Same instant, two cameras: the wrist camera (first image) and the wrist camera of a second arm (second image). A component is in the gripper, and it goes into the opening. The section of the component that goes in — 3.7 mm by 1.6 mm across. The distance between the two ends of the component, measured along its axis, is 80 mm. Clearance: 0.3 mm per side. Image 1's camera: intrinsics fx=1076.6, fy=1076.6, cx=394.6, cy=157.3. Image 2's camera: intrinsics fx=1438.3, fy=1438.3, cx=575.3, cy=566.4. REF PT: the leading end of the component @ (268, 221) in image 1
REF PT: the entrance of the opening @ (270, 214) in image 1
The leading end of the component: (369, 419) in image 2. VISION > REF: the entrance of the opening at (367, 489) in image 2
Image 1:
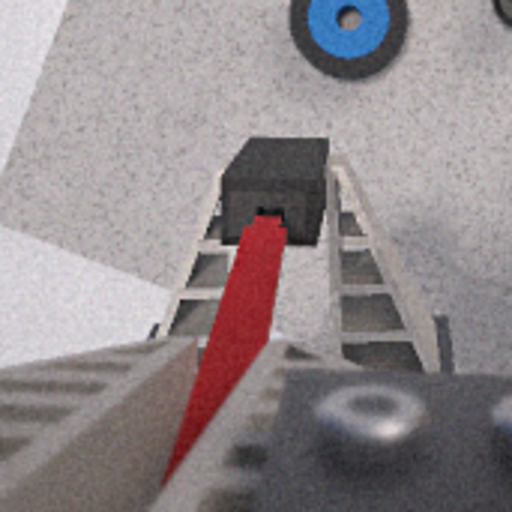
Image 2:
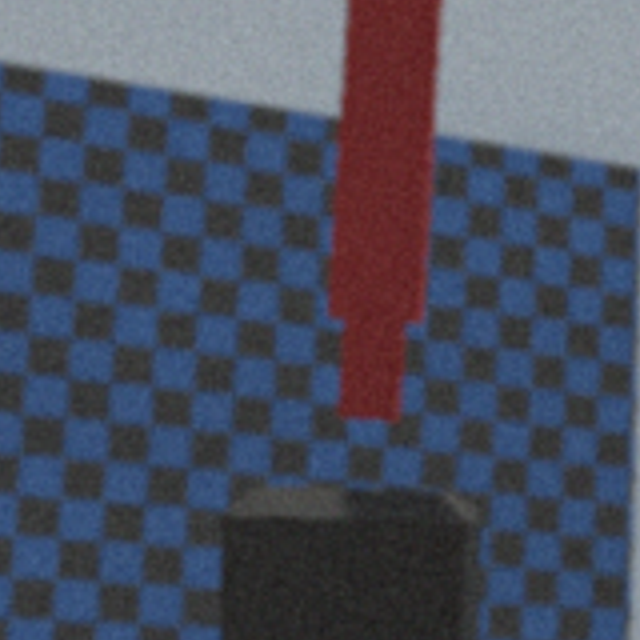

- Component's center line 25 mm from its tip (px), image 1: (255, 271)
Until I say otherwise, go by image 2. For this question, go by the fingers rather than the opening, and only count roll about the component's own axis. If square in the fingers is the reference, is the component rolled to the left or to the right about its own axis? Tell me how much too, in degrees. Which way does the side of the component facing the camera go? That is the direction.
Can't tell exactly from this view: somewhere between 8° left and 21° right. I'd look again from closer, or from another side.
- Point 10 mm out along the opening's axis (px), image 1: (263, 231)
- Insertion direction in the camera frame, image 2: [-0.03, 1.00, 0.06]
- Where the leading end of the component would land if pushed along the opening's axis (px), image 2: (367, 489)
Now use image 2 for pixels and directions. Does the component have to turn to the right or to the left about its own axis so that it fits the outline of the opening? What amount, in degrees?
Can't tell exactly from this view: somewhere between 3° left and 26° right. I'd look again from closer, or from another side.
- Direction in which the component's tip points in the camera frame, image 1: [-0.06, -0.19, 0.98]
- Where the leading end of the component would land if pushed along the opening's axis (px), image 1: (271, 214)
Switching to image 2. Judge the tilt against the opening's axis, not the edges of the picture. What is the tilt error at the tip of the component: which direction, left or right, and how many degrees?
Left, 2°
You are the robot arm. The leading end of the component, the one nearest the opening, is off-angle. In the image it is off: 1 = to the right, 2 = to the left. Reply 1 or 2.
2
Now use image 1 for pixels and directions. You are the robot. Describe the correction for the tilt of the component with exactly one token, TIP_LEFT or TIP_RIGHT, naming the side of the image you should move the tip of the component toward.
TIP_RIGHT
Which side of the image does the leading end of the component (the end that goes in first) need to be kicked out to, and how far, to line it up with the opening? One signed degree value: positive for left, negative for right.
-3°
